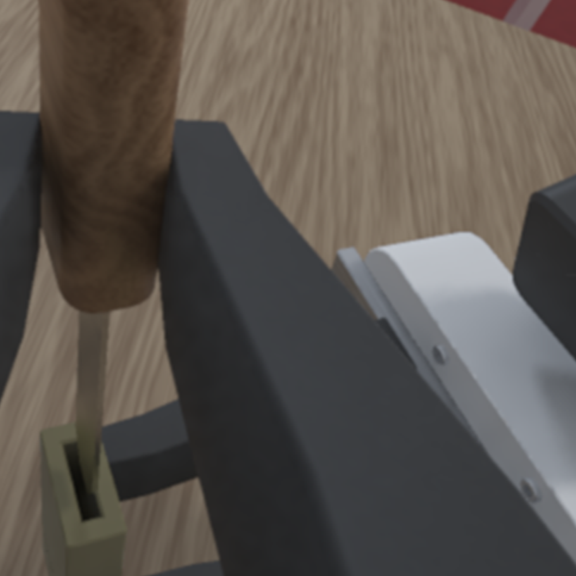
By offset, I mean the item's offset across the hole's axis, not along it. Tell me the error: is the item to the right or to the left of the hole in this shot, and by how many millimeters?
To the right, 0.7 millimeters

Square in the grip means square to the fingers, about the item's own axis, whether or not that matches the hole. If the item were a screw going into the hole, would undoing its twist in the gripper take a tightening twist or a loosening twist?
It would take a tightening twist of 17 degrees.

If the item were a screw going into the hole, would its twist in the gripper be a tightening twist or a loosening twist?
It would be a loosening twist of 17 degrees.

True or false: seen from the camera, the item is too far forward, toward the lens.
True

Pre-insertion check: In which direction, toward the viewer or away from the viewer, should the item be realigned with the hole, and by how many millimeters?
Away from the viewer, 1.9 mm

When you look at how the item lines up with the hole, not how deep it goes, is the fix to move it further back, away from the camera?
Yes
